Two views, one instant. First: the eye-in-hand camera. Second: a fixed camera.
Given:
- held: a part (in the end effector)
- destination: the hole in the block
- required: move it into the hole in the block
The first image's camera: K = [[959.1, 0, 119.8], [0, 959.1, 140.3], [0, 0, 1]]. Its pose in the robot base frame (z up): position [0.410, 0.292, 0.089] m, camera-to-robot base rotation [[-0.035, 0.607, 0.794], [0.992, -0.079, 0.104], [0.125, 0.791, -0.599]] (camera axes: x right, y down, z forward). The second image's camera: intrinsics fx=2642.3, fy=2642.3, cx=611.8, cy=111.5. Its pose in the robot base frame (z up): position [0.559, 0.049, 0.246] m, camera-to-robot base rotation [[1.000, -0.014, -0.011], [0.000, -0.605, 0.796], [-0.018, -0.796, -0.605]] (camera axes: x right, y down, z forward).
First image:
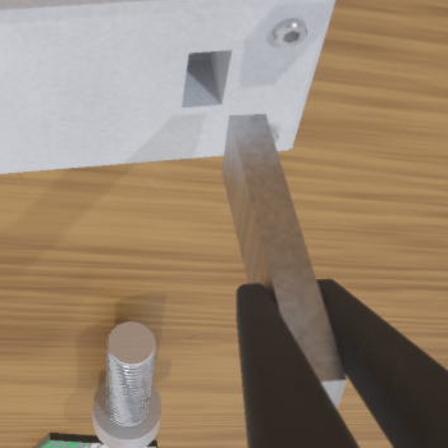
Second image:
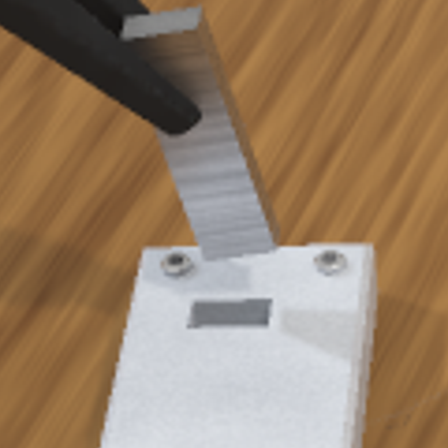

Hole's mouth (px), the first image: [206, 79]
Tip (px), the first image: [243, 143]
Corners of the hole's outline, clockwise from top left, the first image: [188, 53], [232, 50], [221, 104], [181, 108]
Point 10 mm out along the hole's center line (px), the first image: [220, 140]
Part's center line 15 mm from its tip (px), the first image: [267, 233]
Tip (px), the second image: [242, 245]
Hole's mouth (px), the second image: [229, 313]
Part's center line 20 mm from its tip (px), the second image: [201, 132]
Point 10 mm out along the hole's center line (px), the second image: [222, 256]
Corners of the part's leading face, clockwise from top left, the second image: [208, 238], [280, 228], [277, 251], [204, 261]
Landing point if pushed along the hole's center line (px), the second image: [249, 296]
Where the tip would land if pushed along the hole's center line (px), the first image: [229, 89]
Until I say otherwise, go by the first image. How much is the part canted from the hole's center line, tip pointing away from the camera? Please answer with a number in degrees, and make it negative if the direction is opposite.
+10
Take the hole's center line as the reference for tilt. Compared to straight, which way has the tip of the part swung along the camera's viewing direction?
Away from the camera
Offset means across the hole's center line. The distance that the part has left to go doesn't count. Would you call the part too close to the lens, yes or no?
No
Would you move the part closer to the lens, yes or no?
Yes
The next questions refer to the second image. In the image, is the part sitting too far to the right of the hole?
Yes
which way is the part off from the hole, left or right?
right
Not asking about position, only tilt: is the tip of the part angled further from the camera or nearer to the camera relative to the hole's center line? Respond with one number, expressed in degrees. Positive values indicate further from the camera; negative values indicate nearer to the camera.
0
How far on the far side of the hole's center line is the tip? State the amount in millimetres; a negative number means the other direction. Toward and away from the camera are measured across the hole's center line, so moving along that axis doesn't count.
+2.9
